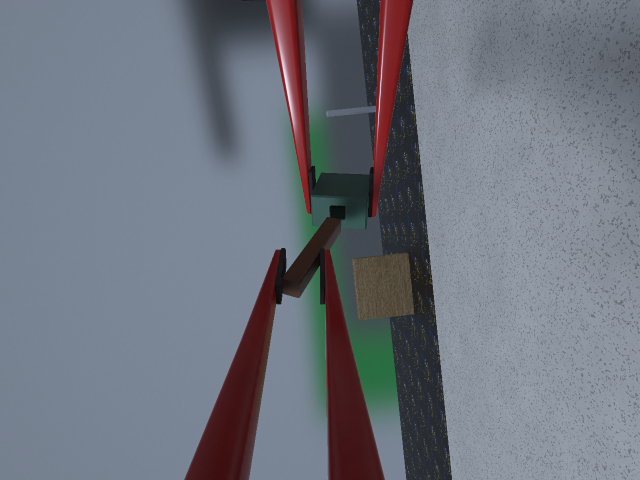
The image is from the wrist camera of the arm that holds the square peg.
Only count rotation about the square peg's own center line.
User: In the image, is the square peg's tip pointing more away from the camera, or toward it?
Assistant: away
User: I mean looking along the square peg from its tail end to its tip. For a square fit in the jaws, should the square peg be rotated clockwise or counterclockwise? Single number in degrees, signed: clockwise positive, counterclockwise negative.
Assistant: 0.4
